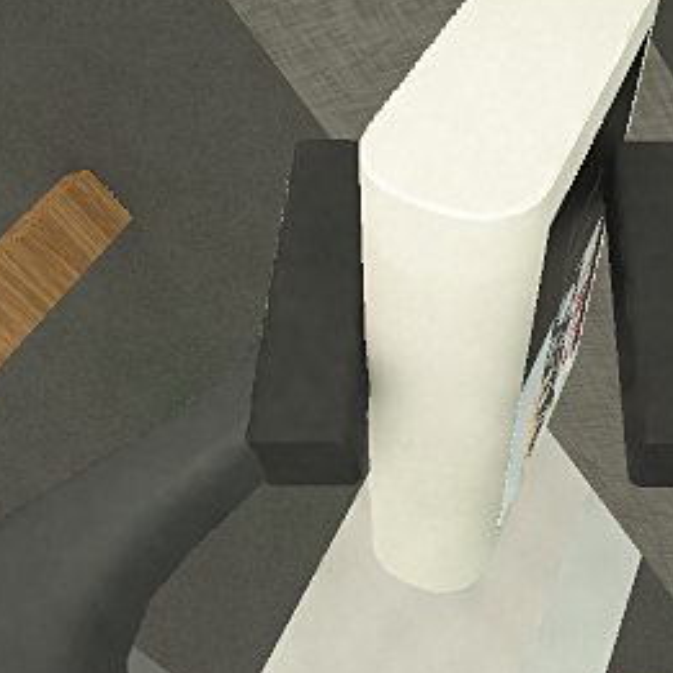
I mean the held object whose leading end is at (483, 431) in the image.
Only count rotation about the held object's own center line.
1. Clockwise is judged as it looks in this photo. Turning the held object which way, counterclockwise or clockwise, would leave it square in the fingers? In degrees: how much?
Counterclockwise, 22°
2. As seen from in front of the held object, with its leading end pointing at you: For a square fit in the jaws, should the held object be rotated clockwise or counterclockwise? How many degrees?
Clockwise, 22°
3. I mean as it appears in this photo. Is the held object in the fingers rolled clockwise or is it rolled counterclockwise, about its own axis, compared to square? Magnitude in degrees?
Clockwise, 22°
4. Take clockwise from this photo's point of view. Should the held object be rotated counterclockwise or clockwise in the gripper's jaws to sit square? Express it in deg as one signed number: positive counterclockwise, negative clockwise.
22
